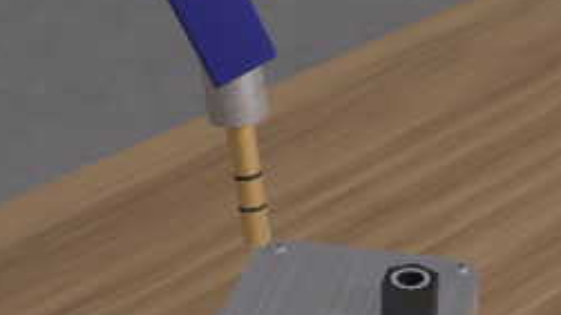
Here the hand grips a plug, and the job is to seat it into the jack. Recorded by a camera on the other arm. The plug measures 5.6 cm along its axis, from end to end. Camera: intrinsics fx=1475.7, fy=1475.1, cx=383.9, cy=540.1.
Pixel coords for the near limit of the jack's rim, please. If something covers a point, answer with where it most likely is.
[411, 286]
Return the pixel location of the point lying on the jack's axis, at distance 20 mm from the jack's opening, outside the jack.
[411, 199]
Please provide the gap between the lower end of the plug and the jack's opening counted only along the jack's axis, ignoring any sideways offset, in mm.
3.5 mm
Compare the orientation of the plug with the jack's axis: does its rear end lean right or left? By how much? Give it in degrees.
left, 5 degrees
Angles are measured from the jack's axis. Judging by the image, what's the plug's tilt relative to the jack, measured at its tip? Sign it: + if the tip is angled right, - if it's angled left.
5°
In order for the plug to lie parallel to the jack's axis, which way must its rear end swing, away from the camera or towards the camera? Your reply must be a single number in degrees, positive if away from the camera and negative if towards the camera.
-6
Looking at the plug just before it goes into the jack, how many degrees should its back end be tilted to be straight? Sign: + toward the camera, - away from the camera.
+6°
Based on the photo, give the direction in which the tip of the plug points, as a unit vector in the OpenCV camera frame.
[0.09, 0.81, 0.58]
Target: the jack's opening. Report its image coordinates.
[410, 278]
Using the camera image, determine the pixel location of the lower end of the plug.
[257, 243]
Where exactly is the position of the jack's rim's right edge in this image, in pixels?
[424, 278]
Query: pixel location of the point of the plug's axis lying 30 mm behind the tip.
[238, 116]
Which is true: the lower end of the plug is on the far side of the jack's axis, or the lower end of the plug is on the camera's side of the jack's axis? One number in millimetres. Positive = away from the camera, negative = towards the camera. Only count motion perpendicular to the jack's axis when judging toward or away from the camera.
11.0
